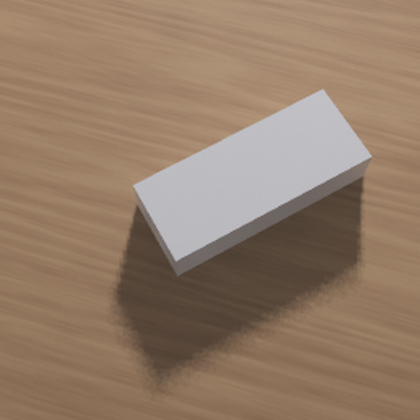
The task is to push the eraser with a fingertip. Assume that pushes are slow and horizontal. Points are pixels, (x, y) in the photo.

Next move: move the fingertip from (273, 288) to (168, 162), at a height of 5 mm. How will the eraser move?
It slides, and turns clockwise by about 55° (seen from above).
